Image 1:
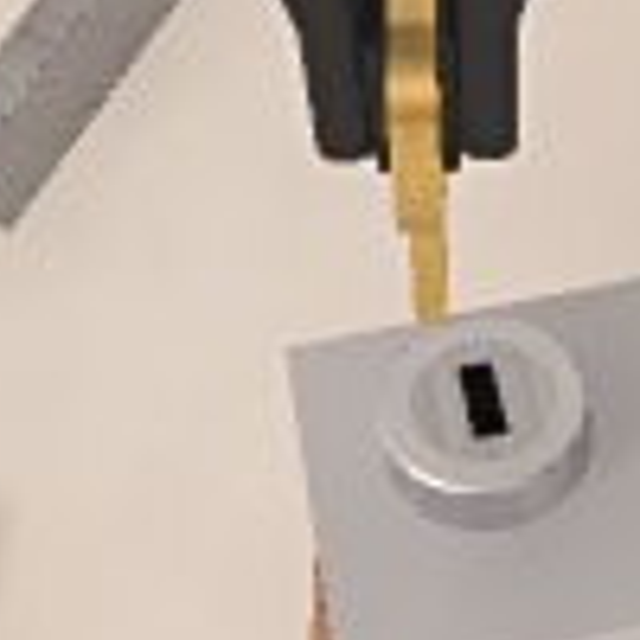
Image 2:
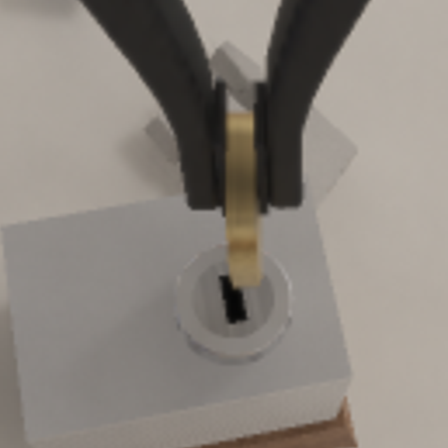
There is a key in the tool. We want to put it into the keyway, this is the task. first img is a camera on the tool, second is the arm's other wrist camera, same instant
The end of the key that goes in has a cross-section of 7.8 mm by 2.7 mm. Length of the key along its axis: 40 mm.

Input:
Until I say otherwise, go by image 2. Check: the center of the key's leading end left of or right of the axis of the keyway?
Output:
Right
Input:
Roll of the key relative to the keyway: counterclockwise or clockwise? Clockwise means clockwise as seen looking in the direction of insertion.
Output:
Clockwise
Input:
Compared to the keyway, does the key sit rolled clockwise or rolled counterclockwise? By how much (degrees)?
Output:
Clockwise, 11°
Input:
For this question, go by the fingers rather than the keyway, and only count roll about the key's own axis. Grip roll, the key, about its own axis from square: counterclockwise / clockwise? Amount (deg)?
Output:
0°
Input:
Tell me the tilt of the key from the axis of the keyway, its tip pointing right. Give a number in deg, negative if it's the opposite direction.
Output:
3
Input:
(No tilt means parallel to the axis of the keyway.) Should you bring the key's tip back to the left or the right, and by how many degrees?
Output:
The left, 3°
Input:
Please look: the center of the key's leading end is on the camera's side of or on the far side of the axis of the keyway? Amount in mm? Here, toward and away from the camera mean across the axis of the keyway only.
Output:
Far side, 1.6 mm
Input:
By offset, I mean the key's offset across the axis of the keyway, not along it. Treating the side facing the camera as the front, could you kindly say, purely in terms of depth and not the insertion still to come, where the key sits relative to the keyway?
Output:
Behind it
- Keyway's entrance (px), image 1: (482,400)
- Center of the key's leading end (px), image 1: (432,310)
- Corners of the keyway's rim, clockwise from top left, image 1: (456,367), (491,360), (509,433), (473,441)
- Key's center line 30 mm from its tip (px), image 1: (418,67)
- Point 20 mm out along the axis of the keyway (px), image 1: (466,265)
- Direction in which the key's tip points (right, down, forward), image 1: [0.01, 0.71, 0.70]
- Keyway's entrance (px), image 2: (233,298)
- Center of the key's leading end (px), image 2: (253,261)
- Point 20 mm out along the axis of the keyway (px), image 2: (232,263)
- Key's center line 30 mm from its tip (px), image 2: (244,199)
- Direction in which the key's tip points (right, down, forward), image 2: [0.00, 0.36, 0.93]
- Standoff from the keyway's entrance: 16.0 mm
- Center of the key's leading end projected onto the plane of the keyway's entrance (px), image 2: (252,289)
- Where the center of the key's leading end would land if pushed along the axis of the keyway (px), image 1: (447,415)
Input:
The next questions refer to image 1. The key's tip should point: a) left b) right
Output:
b
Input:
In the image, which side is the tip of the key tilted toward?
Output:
Left
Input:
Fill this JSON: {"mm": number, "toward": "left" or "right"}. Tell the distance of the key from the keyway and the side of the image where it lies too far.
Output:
{"mm": 3.4, "toward": "left"}
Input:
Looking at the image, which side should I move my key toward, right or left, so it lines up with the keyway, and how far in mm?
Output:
Right, 3.4 mm
